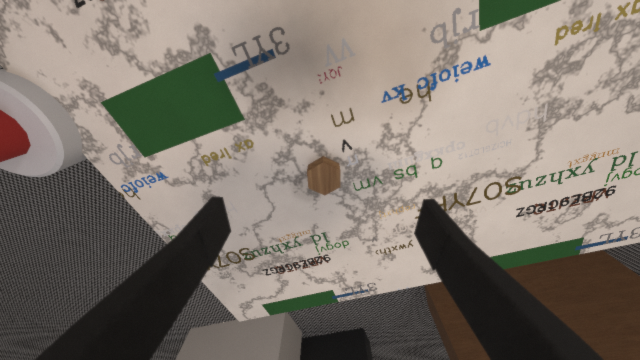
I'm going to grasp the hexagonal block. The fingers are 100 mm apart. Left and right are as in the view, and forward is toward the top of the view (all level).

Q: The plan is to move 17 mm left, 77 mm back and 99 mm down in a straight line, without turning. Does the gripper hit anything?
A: No
